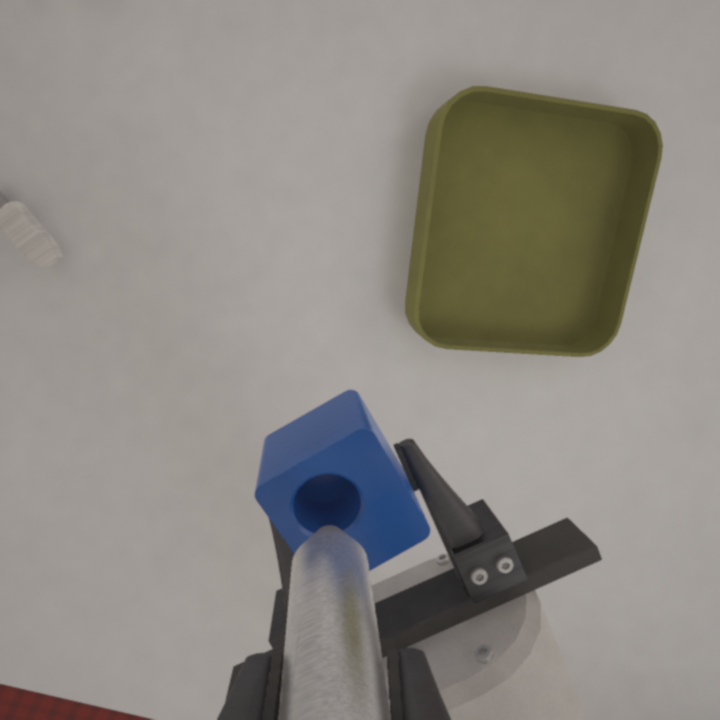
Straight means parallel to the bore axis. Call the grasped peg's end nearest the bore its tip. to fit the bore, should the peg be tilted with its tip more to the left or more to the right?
left
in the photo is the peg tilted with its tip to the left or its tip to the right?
right
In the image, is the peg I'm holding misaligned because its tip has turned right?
Yes
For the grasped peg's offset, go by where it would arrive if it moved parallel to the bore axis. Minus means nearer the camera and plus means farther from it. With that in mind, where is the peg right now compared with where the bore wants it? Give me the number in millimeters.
+3.4 mm
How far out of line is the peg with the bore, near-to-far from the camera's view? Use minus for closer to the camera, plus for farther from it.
+3.4 mm
